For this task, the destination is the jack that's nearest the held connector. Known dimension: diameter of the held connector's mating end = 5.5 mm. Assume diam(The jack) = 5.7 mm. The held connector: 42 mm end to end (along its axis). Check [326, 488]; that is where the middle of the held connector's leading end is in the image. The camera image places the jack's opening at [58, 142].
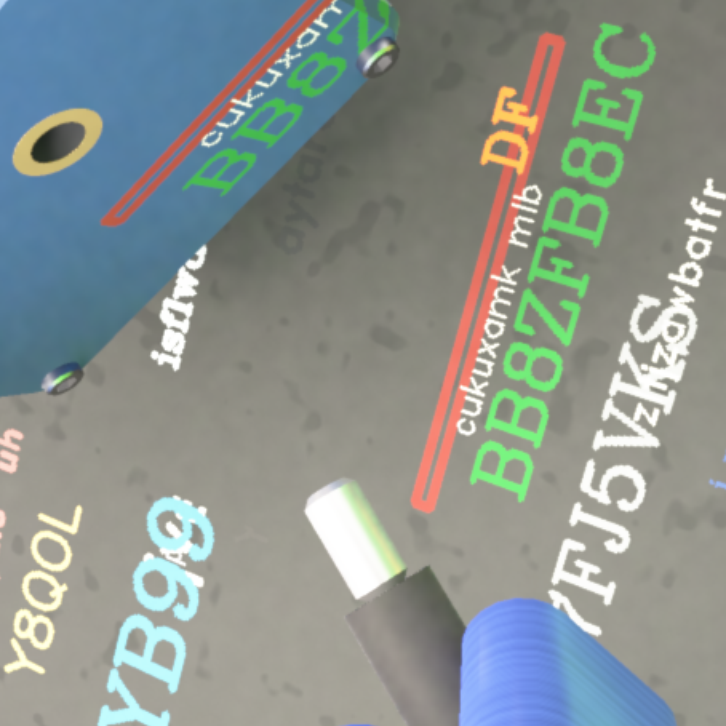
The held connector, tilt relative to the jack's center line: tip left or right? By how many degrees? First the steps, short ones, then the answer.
Tip at [326, 488]
20 mm back along its center line: [437, 676]
If it were straight, that would be at [456, 664]
The difference has a component of 22.9 px left
At about 11.25 px/mm, that's 22.9 / 11.25 = 2.0 mm
Its rear end leans asin(2.0 / 20) = 6° that way, so its tip points right
Answer: 6° right

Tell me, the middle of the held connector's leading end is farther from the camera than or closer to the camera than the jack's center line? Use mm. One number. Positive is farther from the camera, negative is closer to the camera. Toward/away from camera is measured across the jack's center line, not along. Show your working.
Tip at [326, 488], jack at [58, 142]
Gap along the axis ≈ 41.8 mm
Pushed straight in, it lands at [78, 153]
Its miss has a component of 19.7 px farther from the camera
Scale that way ≈ 5.5 px/mm
Offset = 19.7 / 5.5 = 3.6 mm
Answer: 3.6

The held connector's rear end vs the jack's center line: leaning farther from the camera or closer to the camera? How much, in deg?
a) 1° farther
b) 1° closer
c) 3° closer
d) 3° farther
d

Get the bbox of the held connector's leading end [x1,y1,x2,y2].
[308, 477, 344, 499]

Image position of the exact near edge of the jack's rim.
[48, 129]

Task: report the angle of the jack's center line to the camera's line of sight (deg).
60
